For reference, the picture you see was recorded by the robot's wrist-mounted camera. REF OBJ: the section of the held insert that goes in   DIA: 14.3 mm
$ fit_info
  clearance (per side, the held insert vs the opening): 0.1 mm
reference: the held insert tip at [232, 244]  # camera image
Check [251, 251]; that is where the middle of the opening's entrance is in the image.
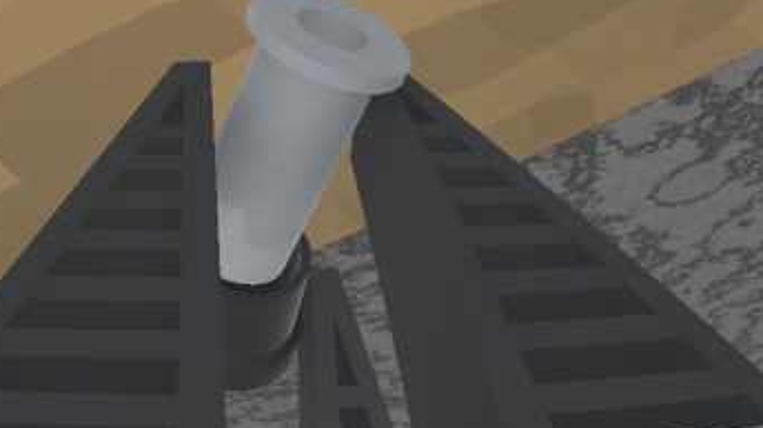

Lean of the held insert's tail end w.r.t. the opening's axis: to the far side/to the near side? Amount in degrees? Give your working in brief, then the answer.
Leading end at [232, 244]
30 mm back along its center line: [323, 48]
If it were straight, that would be at [259, 77]
The difference has a component of 52.0 px to the far side
At about 6.24 px/mm, that's 52.0 / 6.24 = 8.3 mm
Its tail end leans asin(8.3 / 30) = 16° that way, so its leading end points to the near side
Final answer: Far side, 16 degrees

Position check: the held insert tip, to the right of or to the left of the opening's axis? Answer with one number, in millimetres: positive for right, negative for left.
-2.6

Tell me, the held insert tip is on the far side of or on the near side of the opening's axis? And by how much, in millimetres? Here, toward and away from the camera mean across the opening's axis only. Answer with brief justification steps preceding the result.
Leading end at [232, 244], opening at [251, 251]
Gap along the axis ≈ 12.0 mm
Pushed straight in, it lands at [224, 296]
Its miss has a component of 48.3 px to the near side
Scale that way ≈ 5.88 px/mm
Offset = 48.3 / 5.88 = 8.2 mm
Final answer: Near side, 8.2 mm

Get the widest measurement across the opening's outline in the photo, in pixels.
102 px

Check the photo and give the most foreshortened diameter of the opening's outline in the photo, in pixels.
82 px

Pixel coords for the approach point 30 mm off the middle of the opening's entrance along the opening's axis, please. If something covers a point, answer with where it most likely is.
[278, 105]
